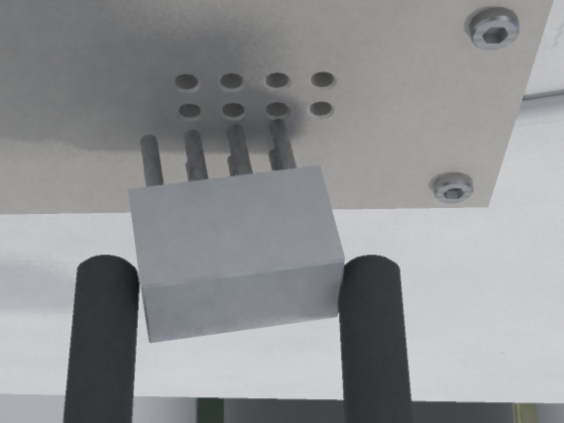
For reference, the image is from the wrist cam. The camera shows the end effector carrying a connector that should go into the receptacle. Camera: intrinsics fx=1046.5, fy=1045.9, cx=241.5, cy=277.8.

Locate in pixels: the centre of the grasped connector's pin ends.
x=213, y=147
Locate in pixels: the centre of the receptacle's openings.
x=254, y=97
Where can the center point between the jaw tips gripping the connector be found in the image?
x=238, y=272
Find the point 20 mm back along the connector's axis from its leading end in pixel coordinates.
x=240, y=283
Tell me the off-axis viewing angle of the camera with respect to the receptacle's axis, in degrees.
50 degrees
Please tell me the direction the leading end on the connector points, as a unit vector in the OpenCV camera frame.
[-0.16, -0.81, 0.57]
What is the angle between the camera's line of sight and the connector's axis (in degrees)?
48 degrees
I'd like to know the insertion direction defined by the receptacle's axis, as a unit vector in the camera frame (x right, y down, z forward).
[0.00, -0.86, 0.50]
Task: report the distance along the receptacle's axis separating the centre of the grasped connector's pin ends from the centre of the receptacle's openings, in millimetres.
1.8 mm
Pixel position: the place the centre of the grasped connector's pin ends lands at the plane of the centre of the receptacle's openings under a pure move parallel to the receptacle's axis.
x=214, y=135
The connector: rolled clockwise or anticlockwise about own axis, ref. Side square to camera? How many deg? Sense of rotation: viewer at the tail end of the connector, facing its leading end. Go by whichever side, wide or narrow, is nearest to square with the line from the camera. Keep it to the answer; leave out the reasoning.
Clockwise, 6 degrees
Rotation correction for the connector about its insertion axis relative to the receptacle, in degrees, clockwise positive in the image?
-2
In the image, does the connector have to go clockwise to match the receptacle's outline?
No.
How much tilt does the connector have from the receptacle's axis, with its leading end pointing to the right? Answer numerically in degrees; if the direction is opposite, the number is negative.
-9
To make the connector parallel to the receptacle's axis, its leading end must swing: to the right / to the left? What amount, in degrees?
Right, 9 degrees
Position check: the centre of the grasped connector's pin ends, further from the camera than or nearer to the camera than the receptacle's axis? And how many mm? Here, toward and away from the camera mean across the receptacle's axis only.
Further, 7.1 mm
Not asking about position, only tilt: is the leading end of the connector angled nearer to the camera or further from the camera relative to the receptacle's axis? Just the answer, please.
Further
